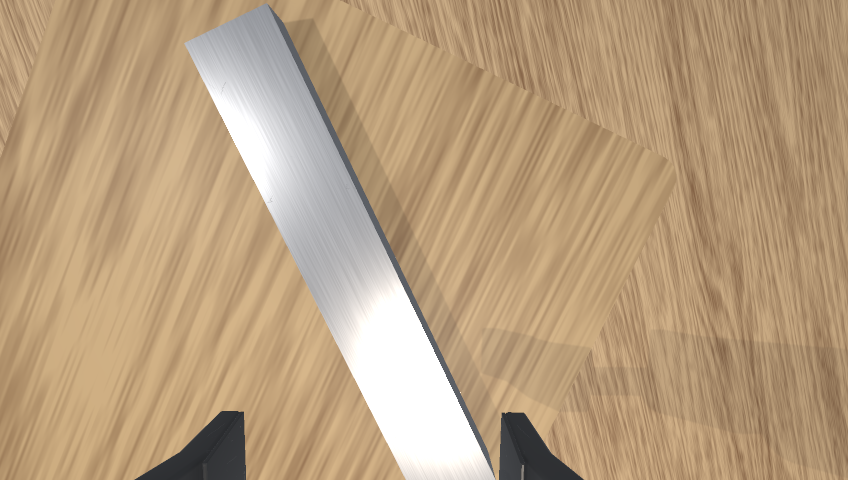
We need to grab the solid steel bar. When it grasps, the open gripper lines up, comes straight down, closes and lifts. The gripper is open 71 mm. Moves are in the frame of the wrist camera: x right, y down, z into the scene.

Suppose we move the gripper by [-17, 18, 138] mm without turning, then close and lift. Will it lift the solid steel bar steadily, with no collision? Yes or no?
No
